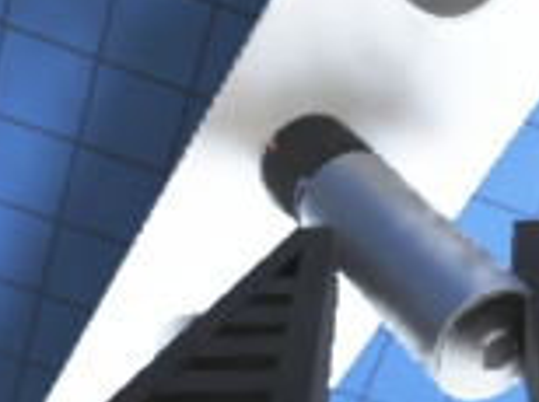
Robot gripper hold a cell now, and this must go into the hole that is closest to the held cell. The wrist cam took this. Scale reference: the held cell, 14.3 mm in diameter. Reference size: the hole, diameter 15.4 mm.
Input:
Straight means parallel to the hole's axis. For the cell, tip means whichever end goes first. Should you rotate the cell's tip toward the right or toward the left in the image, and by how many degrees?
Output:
Toward the right, 29°

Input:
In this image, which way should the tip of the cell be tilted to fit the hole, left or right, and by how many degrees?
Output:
Right, 29 degrees

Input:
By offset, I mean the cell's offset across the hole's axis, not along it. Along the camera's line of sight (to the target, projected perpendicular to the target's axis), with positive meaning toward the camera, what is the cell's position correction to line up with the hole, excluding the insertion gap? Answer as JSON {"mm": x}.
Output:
{"mm": -4}

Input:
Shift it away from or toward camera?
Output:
Away

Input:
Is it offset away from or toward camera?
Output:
Toward
